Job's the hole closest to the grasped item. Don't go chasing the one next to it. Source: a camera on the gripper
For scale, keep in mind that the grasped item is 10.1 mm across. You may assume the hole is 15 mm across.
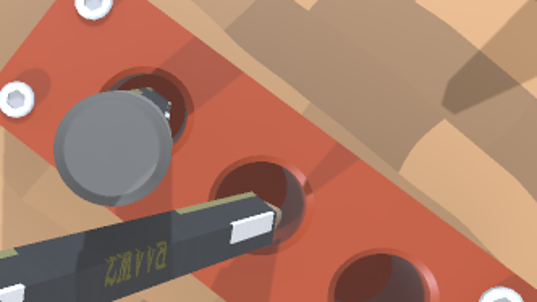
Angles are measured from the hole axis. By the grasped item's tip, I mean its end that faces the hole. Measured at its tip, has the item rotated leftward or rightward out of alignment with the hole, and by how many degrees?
Rightward, 21°
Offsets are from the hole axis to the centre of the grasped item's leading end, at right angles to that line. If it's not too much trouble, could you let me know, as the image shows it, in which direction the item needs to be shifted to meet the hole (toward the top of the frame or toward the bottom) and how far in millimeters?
Toward the top of the frame, 1.1 mm
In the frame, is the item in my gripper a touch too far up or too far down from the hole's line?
down
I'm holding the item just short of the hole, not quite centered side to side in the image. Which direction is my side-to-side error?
Rightward.
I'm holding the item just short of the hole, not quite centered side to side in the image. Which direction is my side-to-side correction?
Leftward.
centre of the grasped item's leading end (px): (280, 212)
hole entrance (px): (260, 205)
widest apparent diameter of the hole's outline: 93 px
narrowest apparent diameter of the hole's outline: 86 px
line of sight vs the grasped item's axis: 17°
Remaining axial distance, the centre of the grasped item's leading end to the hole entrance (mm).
Can't tell exactly when looking along the axis: roughly 0 to 16 mm. A look from the side would help.
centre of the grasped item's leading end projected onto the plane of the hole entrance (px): (280, 212)
